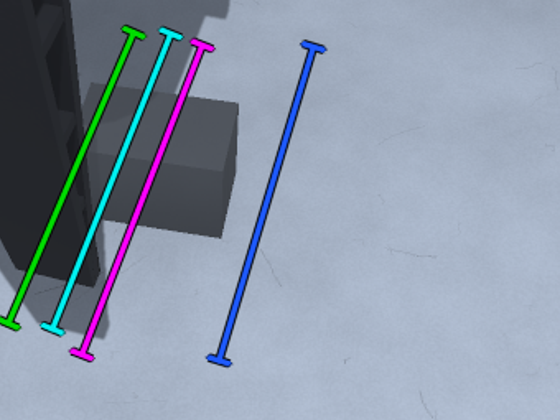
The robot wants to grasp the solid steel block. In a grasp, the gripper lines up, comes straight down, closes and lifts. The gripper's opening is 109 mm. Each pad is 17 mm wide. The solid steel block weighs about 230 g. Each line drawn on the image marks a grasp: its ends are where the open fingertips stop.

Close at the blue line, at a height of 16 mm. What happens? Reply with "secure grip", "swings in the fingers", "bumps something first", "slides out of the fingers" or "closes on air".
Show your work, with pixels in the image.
Open fingertips: (219, 360) and (313, 46)
Way in: clear.
Between the pads: nothing. They close 3 mm to the side of it.
Answer: closes on air
